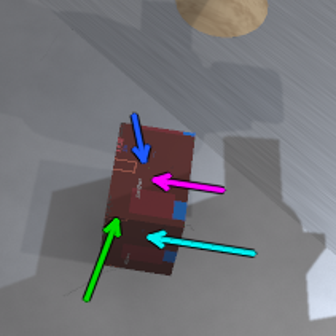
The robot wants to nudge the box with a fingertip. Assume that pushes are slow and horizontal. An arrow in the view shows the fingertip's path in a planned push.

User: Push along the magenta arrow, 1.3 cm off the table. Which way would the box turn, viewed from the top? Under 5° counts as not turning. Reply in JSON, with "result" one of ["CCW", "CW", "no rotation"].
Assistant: {"result": "CCW"}
